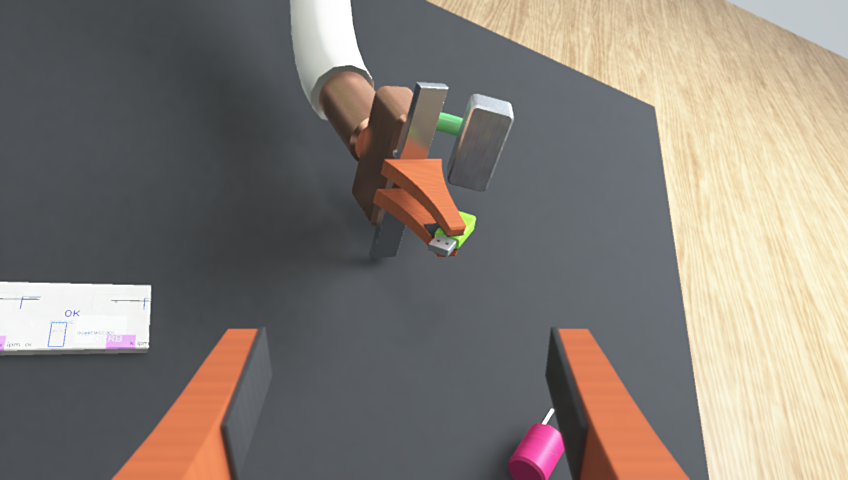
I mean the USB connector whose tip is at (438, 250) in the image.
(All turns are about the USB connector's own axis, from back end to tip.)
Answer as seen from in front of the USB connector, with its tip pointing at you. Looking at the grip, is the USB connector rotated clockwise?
no
